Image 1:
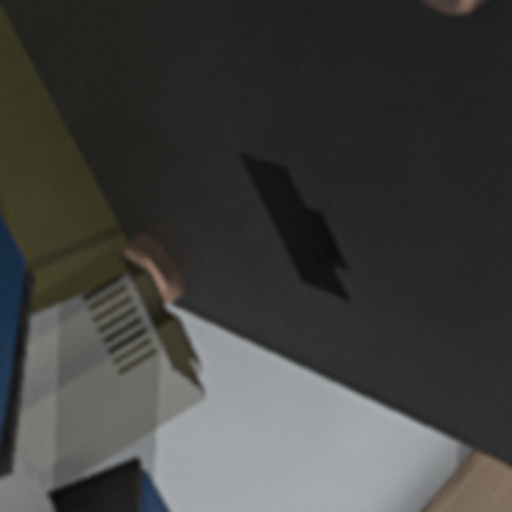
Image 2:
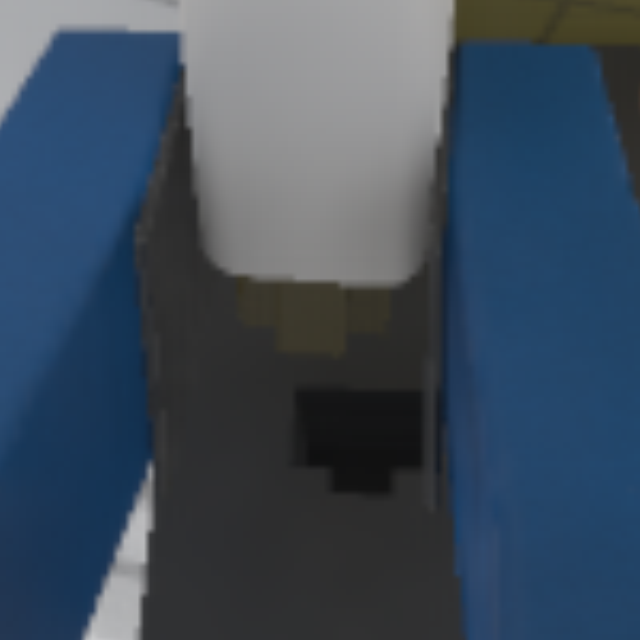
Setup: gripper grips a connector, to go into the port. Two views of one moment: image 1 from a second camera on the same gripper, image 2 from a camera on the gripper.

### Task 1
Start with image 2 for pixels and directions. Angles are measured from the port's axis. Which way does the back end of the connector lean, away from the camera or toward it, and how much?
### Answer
Away from the camera, 3 degrees.
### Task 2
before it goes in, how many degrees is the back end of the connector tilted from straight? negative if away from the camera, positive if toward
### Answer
-3°
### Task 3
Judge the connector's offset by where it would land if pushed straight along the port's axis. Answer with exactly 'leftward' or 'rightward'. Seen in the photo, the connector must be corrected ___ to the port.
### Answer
rightward
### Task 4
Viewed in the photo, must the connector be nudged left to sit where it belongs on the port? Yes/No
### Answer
No
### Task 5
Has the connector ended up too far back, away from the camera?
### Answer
Yes
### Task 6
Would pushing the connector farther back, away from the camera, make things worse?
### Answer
Yes
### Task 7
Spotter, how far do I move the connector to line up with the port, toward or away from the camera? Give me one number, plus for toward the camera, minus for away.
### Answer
+8.3 mm
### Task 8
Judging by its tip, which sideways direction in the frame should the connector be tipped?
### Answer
Right
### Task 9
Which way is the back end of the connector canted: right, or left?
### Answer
It's canted right.
